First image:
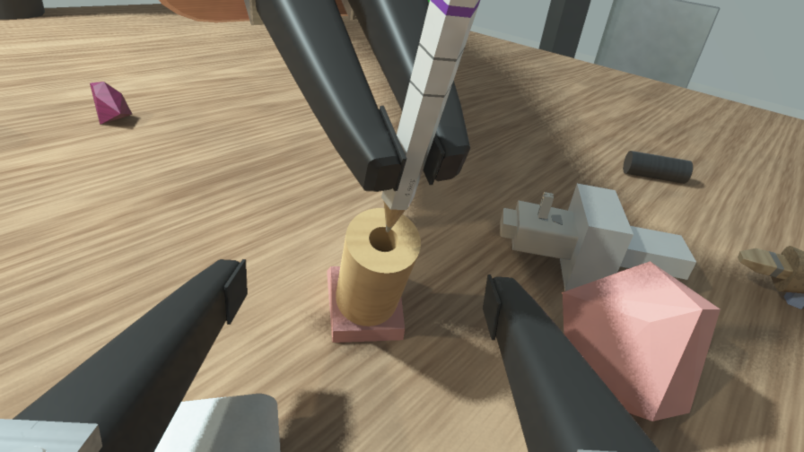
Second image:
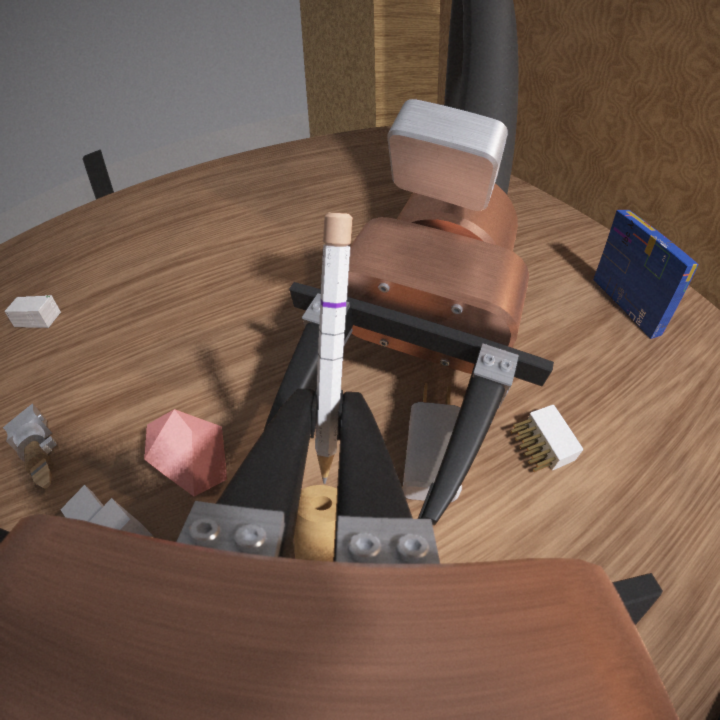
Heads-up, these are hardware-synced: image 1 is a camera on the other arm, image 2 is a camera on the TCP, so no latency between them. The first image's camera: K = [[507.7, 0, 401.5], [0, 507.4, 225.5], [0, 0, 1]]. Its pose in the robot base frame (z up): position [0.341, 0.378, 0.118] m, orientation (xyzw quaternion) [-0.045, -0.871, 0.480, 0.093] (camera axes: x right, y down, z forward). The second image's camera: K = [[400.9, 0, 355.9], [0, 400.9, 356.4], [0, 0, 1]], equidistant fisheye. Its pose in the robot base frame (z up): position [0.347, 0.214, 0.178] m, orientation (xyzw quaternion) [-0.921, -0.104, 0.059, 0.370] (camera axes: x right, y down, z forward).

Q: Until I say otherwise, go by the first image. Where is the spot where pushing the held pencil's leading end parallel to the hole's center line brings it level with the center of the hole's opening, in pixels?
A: (383, 246)
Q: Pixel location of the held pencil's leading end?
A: (387, 231)
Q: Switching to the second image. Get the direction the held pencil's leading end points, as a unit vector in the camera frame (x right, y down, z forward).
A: [-0.07, 0.93, 0.37]
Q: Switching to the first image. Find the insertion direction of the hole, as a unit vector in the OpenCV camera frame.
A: [-0.18, 0.54, 0.82]
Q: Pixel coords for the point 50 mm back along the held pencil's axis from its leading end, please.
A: (432, 78)
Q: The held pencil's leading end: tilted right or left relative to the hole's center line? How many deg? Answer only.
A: 0°
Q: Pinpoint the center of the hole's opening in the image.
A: (383, 239)
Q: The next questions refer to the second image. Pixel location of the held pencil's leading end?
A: (324, 483)
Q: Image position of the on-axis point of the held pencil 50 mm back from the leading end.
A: (330, 352)
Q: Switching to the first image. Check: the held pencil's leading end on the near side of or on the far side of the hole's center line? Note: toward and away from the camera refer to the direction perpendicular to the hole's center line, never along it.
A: Near side
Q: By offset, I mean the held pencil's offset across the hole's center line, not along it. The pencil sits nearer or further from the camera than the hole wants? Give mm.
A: Nearer, 2.2 mm.
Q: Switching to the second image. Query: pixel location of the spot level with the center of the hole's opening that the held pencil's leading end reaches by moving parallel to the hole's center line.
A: (323, 499)
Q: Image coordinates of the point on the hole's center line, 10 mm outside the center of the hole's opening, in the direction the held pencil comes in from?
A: (321, 482)
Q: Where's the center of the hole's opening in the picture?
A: (321, 502)
